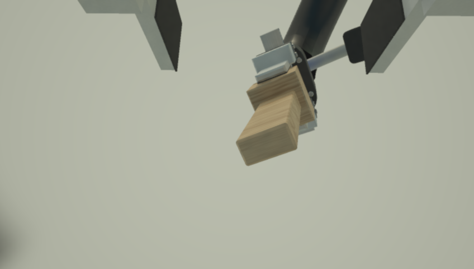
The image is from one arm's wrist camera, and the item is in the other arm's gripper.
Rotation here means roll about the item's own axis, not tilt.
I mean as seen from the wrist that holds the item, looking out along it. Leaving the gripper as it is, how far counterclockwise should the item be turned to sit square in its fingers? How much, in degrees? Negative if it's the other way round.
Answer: 2
